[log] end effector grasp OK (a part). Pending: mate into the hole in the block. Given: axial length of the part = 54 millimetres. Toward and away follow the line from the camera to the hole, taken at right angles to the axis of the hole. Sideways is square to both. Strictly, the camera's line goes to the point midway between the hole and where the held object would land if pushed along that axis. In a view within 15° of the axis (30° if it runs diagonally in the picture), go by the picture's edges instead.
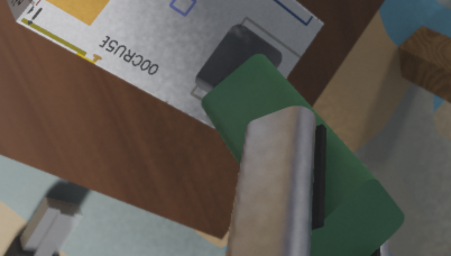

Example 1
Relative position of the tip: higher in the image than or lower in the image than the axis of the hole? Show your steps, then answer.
Tip at [249, 97], hole at [240, 68]
Gap along the axis ≈ 12.1 mm
Pushed straight in, it lands at [231, 82]
Its miss has a component of 16.9 px toward the bottom of the picture
Scale that way ≈ 3.45 px/mm
Offset = 16.9 / 3.45 = 4.9 mm
Final answer: Lower
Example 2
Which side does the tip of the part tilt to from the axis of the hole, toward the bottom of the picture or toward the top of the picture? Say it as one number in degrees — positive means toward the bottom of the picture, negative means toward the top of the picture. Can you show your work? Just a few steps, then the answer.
Tip at [249, 97]
50 mm back along its center line: [342, 219]
If it were straight, that would be at [353, 187]
The difference has a component of 32.3 px toward the bottom of the picture
At about 4.86 px/mm, that's 32.3 / 4.86 = 6.6 mm
Its rear end leans asin(6.6 / 50) = 8° that way, so its tip points toward the top of the picture
Final answer: -8
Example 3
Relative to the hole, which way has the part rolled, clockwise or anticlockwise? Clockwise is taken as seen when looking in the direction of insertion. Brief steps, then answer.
Across its tip, its midline runs from [218, 123] to [278, 72]
Matched to the hole, that would run from [223, 127] to [273, 68]
So it's rolled about 13° clockwise
Final answer: Clockwise
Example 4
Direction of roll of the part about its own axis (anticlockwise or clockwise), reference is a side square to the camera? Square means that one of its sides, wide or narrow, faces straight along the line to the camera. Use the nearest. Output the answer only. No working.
Anticlockwise
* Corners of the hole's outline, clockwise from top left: [236, 19], [286, 55], [244, 114], [190, 83]
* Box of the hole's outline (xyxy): [190, 19, 286, 114]
